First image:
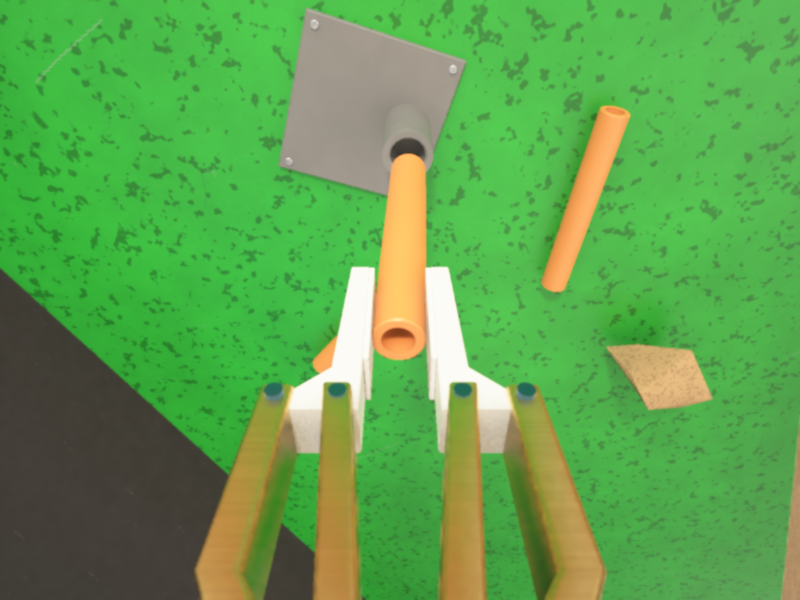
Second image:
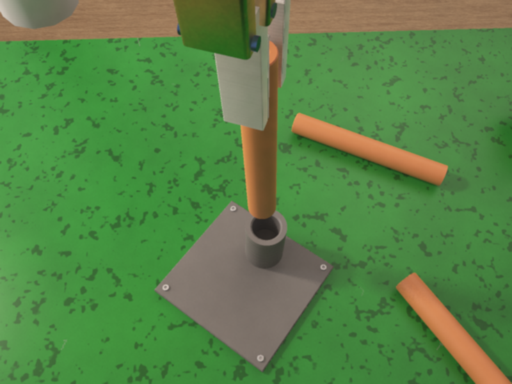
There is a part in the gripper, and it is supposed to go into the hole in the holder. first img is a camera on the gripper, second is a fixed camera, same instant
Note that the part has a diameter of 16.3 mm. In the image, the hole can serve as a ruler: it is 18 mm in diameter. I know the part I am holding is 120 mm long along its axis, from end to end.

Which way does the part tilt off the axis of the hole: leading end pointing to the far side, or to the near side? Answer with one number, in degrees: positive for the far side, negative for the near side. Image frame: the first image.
3

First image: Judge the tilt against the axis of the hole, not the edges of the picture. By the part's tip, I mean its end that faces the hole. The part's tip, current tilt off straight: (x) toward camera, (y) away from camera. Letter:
y

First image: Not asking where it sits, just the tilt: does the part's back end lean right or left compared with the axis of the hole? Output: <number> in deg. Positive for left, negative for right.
2

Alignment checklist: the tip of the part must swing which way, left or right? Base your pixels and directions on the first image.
left

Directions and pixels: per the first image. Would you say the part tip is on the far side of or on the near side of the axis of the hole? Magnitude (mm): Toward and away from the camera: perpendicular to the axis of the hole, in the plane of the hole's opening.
3.6 mm to the near side

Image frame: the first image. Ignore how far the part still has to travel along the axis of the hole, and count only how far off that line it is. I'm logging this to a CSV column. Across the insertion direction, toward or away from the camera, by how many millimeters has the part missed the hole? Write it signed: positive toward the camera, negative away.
3.6
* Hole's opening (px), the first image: (407, 156)
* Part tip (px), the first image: (408, 170)
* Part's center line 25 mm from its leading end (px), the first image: (407, 194)
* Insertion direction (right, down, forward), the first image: [0.00, -0.64, 0.77]
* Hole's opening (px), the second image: (266, 226)
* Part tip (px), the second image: (262, 206)
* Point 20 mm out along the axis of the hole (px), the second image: (267, 211)
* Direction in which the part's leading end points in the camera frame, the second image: [0.03, 0.50, 0.87]
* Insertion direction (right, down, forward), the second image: [-0.02, 0.52, 0.86]
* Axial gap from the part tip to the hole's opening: 23.1 mm
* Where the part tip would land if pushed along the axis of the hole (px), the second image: (260, 224)
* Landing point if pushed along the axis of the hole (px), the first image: (407, 149)

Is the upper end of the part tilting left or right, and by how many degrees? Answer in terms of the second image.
Left, 3 degrees

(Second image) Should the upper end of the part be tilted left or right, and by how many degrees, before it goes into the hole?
Right, 3 degrees
